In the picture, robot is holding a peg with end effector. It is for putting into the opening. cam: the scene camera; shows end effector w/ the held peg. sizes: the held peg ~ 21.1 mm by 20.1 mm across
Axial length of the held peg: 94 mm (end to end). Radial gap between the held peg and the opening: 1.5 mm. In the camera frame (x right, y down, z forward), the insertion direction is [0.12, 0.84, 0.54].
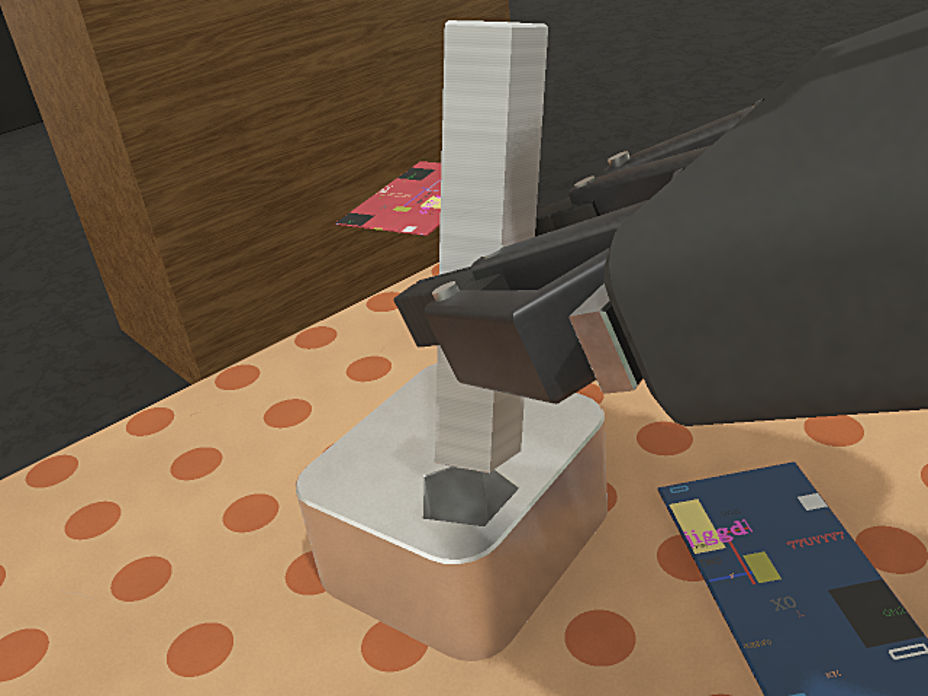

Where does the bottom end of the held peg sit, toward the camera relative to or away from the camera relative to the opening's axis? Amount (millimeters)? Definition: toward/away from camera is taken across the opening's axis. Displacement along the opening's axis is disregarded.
toward, 3 mm

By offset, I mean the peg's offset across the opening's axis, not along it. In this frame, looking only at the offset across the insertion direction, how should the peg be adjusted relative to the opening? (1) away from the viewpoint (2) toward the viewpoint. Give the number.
1

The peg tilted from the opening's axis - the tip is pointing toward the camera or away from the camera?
toward

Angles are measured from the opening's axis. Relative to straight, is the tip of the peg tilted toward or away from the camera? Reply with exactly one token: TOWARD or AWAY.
TOWARD

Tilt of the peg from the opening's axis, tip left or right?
left

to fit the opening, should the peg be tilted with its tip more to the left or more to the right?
right
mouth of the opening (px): [466, 492]
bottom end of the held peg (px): [473, 451]
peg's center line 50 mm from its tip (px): [482, 242]
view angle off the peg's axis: 62°
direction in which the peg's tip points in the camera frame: [-0.03, 0.93, 0.37]
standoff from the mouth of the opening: 14 mm
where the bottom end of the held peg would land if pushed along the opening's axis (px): [479, 497]
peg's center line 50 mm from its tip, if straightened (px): [447, 259]
